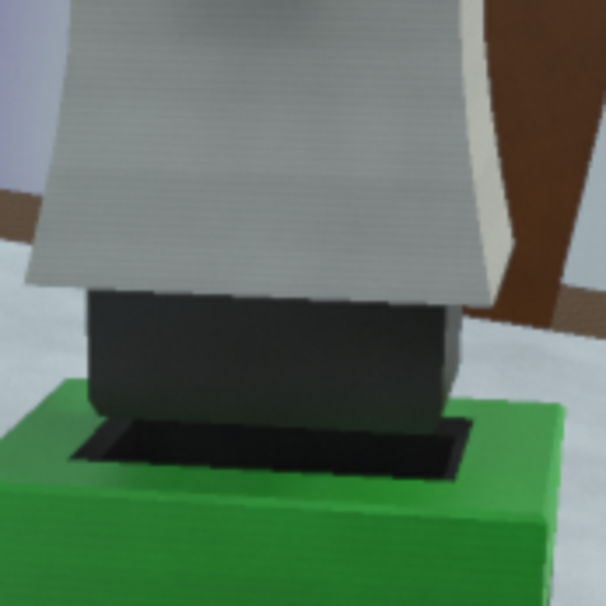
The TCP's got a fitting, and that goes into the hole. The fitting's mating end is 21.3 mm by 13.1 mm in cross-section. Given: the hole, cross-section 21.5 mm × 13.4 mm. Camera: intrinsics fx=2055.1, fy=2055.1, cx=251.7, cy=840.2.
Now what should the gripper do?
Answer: It's lined up and straight, so guide it straight in.
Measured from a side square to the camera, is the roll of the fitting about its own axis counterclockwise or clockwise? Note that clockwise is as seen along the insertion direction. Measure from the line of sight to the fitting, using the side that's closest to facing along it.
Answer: Clockwise
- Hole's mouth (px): (278,438)
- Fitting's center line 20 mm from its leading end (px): (285,60)
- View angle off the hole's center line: 75°
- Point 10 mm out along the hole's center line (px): (281,276)
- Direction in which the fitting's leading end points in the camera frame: [-0.01, 0.90, 0.44]
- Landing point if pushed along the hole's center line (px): (279,438)
